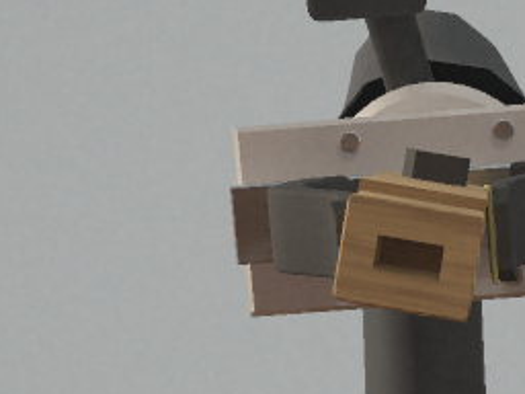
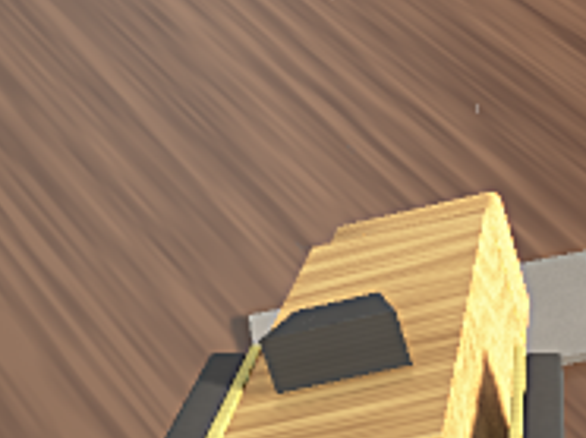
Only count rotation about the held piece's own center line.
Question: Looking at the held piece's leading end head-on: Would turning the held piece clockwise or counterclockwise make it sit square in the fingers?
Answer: Counterclockwise
